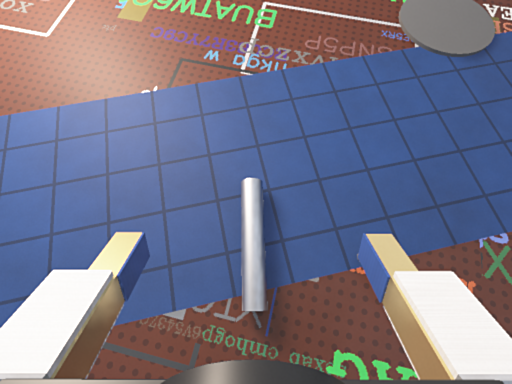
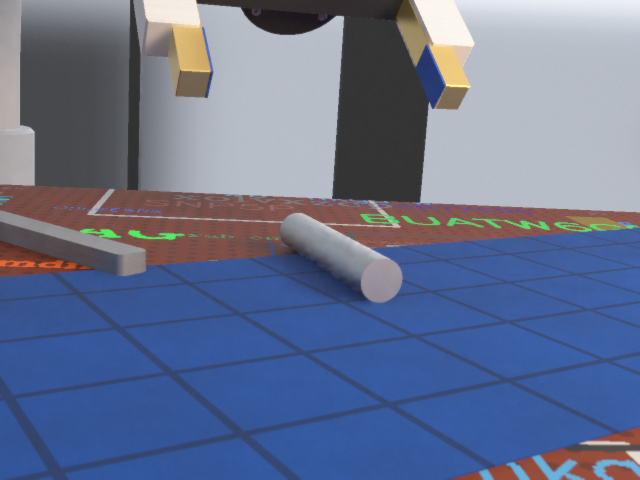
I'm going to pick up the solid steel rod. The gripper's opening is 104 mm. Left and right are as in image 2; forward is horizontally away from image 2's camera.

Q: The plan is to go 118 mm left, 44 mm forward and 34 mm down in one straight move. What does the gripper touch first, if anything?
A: Nothing
